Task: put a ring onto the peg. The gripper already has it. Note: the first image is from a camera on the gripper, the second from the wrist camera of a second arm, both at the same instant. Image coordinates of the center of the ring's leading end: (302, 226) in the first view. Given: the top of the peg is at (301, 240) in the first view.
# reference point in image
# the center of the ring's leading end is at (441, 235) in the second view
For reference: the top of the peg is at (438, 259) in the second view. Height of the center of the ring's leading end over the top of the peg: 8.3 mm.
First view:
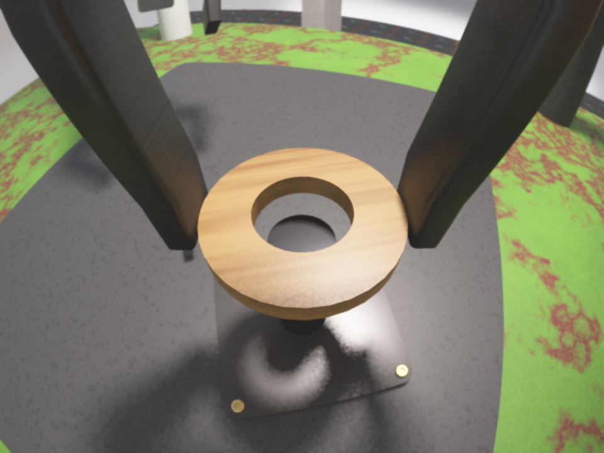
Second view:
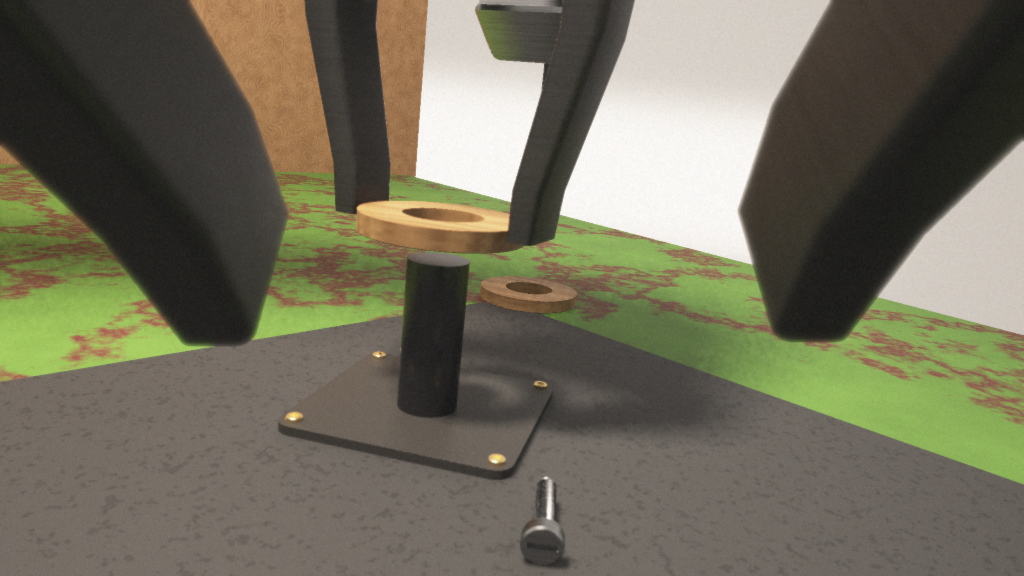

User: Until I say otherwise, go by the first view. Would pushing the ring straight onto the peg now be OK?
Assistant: Yes. It's lined up and straight, so guide it straight on.
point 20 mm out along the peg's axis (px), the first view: (300, 194)
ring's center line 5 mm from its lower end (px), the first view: (302, 215)
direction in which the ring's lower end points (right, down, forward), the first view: [0.01, 0.64, 0.76]
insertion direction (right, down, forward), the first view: [0.01, 0.64, 0.76]
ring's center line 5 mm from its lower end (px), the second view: (443, 220)
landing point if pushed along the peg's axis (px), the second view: (439, 258)
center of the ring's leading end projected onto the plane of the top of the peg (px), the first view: (302, 243)
